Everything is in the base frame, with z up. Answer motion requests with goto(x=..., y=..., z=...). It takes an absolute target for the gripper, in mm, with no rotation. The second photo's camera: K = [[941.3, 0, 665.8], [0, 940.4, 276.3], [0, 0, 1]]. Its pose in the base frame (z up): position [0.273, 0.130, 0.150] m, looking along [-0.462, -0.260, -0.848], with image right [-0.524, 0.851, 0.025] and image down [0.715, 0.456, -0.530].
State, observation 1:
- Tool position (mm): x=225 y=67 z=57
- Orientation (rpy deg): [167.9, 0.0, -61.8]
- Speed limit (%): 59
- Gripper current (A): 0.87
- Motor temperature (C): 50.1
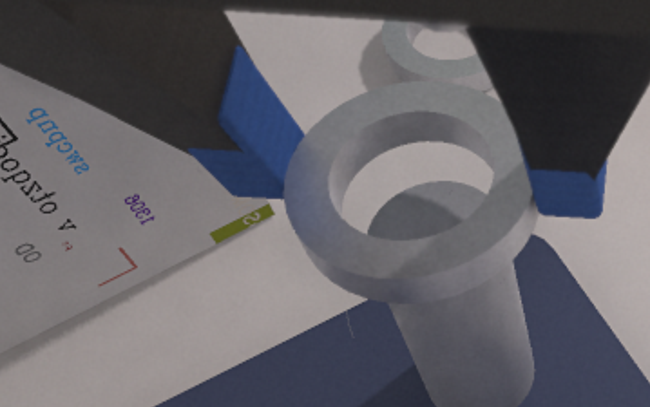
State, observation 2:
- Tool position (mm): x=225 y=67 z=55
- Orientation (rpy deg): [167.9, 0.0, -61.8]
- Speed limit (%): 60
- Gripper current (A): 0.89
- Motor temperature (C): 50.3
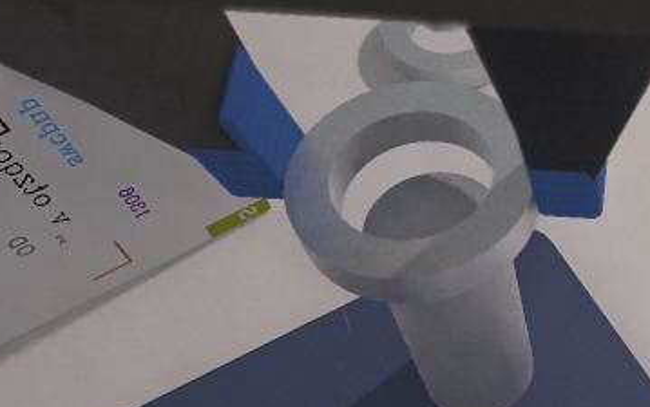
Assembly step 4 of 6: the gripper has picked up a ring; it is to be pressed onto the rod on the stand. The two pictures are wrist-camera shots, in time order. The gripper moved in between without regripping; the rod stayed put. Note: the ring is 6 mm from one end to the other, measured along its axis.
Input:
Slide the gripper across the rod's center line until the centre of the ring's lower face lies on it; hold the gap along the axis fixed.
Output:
goto(x=225, y=67, z=55)
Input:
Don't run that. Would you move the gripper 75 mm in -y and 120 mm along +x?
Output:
goto(x=345, y=-8, z=55)
